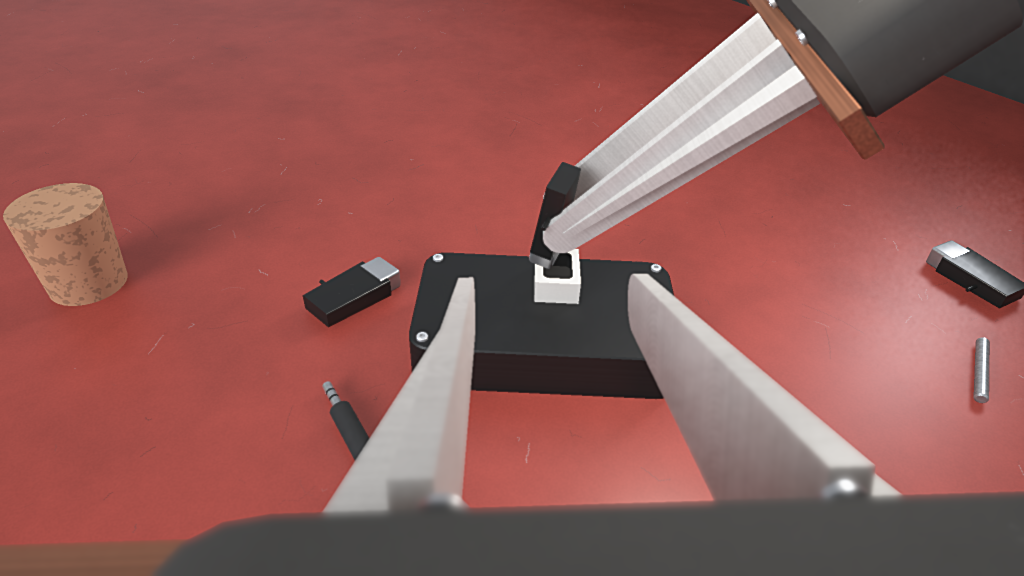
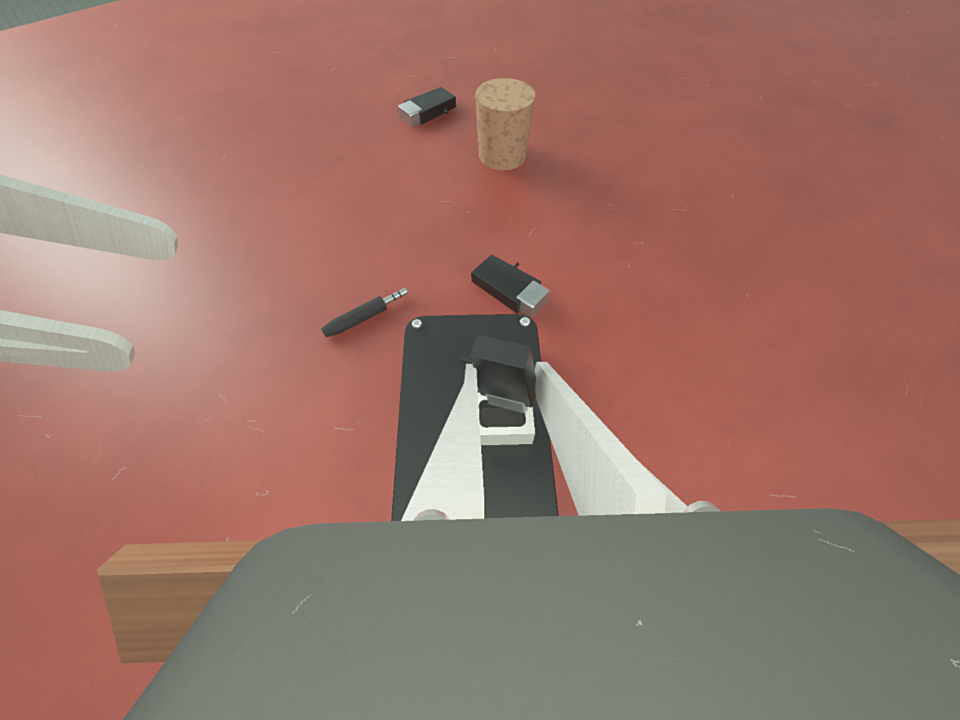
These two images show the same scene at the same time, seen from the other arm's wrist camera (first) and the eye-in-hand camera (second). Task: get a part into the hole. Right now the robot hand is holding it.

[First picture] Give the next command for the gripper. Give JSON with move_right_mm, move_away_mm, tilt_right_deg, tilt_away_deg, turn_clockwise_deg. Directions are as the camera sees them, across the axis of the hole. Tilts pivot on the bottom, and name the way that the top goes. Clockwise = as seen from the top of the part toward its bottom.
{"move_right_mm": 5.1, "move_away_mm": -3.0, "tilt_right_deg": -7, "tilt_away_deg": 8, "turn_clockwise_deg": -20}

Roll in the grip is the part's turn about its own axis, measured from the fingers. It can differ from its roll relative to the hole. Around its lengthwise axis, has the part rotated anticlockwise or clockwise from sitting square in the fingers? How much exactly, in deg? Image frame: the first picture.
19° clockwise
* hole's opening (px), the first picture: [557, 265]
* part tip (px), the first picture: [545, 254]
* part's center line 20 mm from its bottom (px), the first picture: [554, 217]
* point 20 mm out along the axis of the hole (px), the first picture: [561, 223]
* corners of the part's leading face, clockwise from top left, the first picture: [541, 238], [562, 247], [549, 269], [528, 261]
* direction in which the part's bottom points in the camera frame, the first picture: [-0.14, 0.67, 0.72]
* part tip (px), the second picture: [510, 397]
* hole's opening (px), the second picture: [502, 412]
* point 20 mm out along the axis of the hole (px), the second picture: [504, 387]
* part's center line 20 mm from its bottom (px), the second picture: [505, 376]
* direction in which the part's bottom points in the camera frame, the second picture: [0.13, 0.42, 0.90]
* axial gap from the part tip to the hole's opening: 2.7 mm
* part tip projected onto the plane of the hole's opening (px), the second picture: [509, 401]
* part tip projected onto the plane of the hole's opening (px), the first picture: [545, 259]

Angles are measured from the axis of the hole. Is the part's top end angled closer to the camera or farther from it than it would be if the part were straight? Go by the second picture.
It's angled closer to the camera.

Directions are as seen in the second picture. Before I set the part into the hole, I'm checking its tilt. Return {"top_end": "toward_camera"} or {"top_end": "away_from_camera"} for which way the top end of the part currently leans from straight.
{"top_end": "toward_camera"}

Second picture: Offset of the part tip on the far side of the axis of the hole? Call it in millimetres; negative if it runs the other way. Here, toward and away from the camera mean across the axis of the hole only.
5.4

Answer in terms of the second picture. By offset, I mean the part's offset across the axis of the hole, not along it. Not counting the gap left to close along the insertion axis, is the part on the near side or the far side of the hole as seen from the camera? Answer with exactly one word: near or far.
far

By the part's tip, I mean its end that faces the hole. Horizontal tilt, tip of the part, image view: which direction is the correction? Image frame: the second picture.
Left

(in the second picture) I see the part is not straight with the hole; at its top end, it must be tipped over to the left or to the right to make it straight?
It must be tipped to the right.
